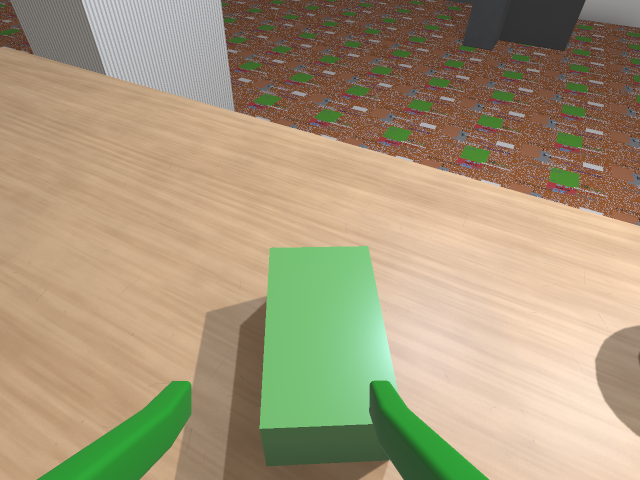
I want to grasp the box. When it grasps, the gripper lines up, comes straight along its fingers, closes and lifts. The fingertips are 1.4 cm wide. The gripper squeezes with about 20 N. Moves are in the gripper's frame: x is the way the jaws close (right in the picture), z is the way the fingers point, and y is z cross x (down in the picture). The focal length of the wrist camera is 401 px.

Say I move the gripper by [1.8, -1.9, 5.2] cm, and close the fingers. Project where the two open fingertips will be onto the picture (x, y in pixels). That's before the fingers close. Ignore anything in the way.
[256, 318] and [390, 318]

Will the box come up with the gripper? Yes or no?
Yes
